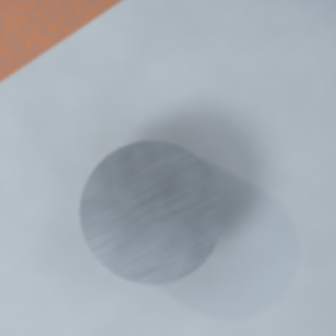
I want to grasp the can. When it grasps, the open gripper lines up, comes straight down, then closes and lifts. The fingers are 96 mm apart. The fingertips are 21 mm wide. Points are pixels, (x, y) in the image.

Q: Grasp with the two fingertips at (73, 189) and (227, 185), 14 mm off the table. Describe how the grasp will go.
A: It's held firmly, and lifts cleanly.
